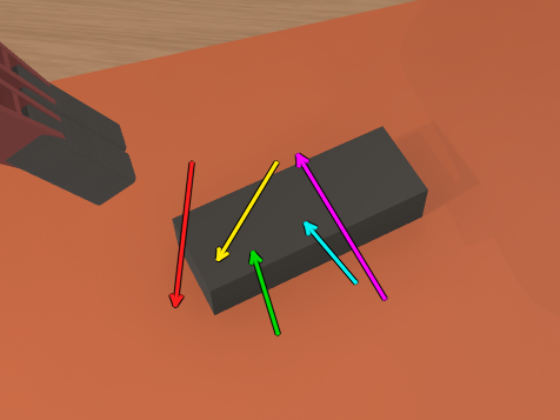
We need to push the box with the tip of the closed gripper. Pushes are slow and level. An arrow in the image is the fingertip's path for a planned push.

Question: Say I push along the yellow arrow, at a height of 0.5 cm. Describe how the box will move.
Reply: It slides, and turns counterclockwise by about 20° (seen from above).
